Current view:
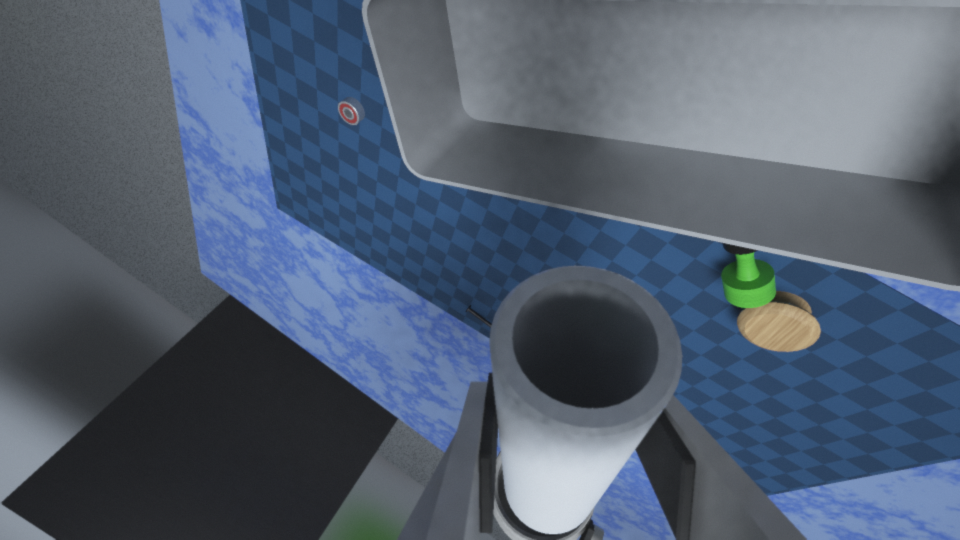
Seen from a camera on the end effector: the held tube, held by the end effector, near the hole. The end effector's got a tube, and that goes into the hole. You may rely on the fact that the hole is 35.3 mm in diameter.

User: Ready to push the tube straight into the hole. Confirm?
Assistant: Not yet. Tilt the tube's rear end 4.0 degrees down in the image, pivoting on its tip. Move the tube 1.8 mm left and 1.2 mm up in the image. Then guide it straight in.
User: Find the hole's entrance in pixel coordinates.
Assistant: (542, 483)
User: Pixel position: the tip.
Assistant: (549, 482)
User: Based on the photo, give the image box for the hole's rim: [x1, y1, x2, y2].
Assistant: [497, 436, 589, 536]
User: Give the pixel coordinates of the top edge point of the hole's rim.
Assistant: (539, 436)
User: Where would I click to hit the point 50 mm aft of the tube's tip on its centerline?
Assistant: (559, 441)
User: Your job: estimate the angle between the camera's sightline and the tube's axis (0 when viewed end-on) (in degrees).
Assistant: 12.5 degrees
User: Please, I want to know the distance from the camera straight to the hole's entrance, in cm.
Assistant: 19.9 cm
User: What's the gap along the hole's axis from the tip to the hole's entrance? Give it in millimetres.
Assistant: Can't tell exactly when looking along the axis: roughly 7 to 27 mm. A look from the side would settle it.
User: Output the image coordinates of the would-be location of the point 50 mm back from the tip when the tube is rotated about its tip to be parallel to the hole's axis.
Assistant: (559, 454)
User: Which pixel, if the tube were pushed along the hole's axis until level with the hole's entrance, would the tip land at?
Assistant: (547, 487)
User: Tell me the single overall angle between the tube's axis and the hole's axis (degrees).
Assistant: 4.0 degrees
